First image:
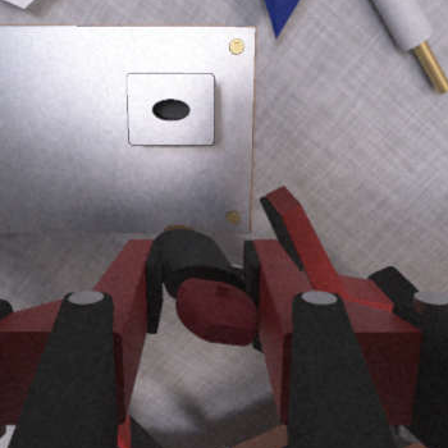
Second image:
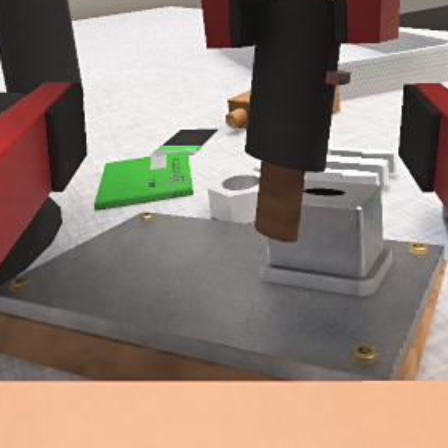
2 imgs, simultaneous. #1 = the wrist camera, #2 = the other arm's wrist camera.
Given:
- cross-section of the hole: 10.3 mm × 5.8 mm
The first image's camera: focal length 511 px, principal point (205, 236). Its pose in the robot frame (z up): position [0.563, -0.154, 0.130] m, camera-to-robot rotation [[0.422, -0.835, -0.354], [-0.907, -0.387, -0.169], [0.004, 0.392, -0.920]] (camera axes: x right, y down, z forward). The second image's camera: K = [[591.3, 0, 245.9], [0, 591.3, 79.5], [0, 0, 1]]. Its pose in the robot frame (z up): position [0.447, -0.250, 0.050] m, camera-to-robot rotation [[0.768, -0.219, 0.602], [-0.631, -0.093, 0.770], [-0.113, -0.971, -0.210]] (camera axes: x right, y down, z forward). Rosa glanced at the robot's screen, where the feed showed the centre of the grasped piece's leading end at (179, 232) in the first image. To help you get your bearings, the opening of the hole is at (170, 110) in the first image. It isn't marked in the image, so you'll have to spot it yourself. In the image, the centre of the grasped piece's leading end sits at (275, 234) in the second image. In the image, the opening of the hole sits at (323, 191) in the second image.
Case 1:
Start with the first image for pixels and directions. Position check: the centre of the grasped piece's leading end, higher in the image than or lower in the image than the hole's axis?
lower
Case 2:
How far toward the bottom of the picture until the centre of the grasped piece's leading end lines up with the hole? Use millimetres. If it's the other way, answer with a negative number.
-33.2
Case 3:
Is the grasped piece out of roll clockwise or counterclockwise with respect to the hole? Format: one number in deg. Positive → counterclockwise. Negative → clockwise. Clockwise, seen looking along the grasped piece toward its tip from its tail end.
-12
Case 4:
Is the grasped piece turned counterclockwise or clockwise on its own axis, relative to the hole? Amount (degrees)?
12° clockwise
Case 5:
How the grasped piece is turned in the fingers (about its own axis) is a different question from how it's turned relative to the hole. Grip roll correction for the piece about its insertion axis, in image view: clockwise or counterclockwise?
counterclockwise
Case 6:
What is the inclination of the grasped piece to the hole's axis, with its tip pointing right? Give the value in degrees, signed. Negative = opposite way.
-9
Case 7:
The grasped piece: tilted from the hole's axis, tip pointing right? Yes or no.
no
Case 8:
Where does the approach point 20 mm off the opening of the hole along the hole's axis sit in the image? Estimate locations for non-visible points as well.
(165, 112)
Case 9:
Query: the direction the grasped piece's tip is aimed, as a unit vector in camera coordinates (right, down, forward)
[-0.17, -0.26, 0.95]
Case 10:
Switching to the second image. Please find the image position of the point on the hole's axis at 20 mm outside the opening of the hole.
(320, 108)
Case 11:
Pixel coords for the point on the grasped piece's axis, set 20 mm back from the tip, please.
(287, 129)
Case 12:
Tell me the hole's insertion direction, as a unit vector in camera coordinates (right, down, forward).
[0.06, 0.99, 0.10]
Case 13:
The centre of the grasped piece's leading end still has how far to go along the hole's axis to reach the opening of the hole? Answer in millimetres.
1.7 mm
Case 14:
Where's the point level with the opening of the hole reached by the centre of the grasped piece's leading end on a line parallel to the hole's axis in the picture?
(276, 242)
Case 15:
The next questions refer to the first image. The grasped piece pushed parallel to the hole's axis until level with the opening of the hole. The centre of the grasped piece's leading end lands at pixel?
(180, 231)
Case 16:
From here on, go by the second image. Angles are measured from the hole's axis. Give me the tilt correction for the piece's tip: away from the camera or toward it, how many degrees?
Toward the camera, 3°
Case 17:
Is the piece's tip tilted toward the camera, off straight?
No.
